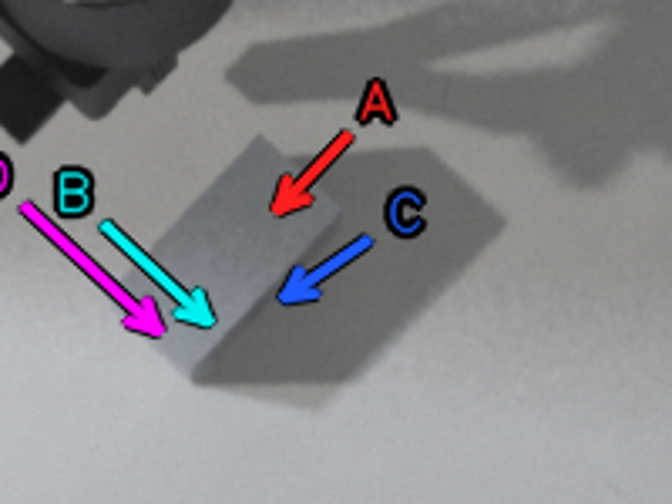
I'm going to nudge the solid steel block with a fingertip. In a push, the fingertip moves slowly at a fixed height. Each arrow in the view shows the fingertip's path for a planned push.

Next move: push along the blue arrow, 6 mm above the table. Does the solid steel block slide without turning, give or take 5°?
Yes
